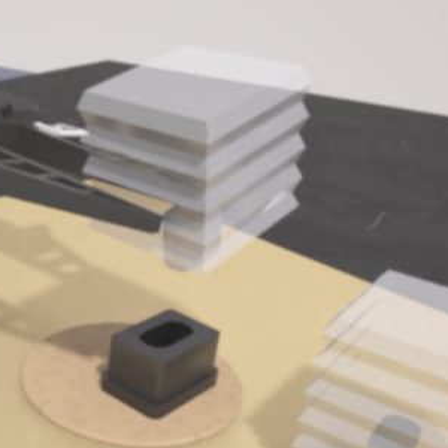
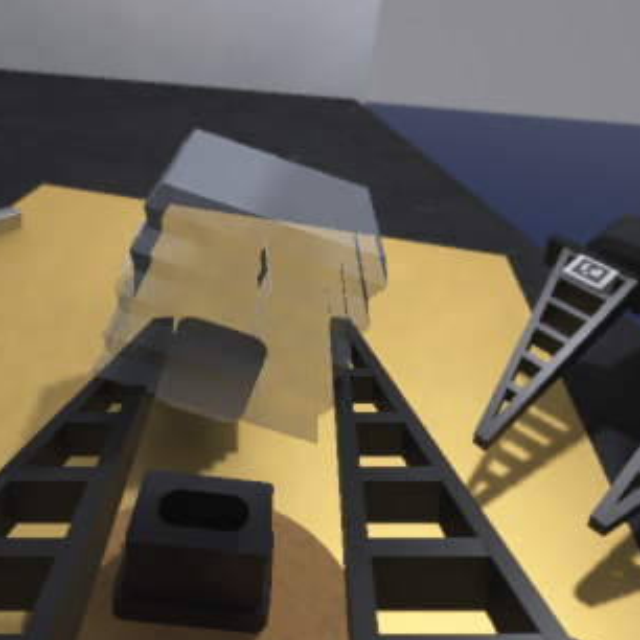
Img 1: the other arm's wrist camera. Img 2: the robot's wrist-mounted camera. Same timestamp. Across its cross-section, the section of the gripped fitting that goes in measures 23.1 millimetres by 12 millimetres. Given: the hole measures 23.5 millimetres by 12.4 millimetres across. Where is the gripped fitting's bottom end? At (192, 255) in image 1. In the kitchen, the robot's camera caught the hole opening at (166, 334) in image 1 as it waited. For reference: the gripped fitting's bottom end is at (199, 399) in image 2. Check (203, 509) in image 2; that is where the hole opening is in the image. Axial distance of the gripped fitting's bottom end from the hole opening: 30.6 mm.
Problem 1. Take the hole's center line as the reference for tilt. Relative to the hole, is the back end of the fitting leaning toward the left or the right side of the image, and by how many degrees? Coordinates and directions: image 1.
Toward the left side, 7 degrees
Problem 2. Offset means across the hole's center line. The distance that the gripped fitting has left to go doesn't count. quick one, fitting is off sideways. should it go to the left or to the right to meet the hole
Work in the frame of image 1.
to the left
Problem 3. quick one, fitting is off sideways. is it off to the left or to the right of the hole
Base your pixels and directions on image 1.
to the right
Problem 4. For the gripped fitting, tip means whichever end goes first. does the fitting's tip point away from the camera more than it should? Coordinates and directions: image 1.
yes
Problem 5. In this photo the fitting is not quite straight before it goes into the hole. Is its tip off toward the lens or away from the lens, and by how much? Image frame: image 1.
Away from the lens, 10°
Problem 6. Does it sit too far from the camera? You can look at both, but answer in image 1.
Yes.
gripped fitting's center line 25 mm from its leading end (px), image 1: (193, 189)
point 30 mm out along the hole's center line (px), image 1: (178, 257)
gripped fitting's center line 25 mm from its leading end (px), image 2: (231, 315)
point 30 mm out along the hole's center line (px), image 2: (214, 410)
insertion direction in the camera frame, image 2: [-0.13, 0.96, 0.26]
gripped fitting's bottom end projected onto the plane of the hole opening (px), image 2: (189, 499)
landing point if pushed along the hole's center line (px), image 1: (179, 333)
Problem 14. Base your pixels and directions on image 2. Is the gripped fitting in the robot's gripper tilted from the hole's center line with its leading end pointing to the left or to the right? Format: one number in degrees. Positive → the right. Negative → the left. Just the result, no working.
-13
